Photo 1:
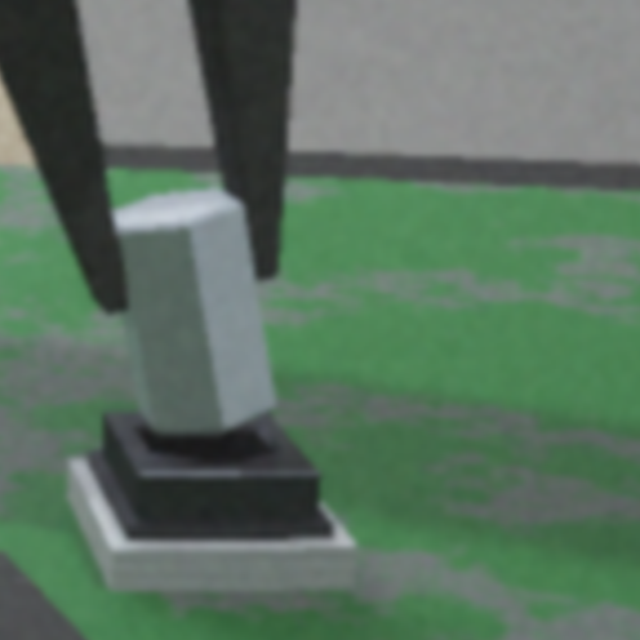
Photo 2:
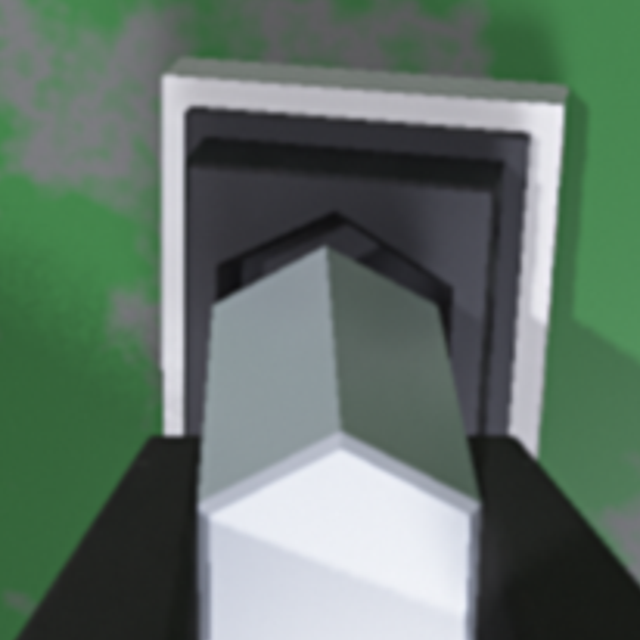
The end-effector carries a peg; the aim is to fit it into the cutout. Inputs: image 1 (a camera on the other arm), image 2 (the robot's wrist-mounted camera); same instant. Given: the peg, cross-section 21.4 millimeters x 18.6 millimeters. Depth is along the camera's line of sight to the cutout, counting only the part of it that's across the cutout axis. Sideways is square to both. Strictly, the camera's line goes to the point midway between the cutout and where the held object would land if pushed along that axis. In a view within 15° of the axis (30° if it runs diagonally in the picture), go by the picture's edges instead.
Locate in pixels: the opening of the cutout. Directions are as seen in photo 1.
(206, 438)
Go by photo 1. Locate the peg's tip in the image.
(206, 412)
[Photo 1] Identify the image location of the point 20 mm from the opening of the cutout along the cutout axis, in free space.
(212, 316)
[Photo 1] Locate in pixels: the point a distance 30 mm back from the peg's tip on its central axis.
(174, 229)
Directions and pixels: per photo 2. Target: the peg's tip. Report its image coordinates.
(324, 360)
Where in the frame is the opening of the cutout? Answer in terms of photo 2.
(331, 338)
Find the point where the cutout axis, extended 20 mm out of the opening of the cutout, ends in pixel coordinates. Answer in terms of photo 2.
(285, 443)
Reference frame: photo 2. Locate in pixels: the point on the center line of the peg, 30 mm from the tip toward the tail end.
(336, 551)
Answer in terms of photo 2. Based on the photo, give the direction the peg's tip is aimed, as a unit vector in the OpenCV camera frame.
[0.00, -0.35, 0.94]
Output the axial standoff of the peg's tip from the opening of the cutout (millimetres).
4.3 mm
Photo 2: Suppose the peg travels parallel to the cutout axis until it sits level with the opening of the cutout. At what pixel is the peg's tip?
(332, 340)
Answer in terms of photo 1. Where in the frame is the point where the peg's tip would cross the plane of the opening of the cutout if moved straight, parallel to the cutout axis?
(205, 438)
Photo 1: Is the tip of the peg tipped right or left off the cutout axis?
right
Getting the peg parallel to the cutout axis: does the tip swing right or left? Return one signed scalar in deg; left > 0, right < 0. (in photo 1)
12
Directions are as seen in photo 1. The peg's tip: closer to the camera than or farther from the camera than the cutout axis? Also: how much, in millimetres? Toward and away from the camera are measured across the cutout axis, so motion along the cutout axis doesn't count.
farther, 0.1 mm
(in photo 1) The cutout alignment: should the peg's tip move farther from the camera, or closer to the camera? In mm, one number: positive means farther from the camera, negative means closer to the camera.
-0.1
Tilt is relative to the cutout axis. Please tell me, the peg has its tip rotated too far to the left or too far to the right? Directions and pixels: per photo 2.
Too far to the left.
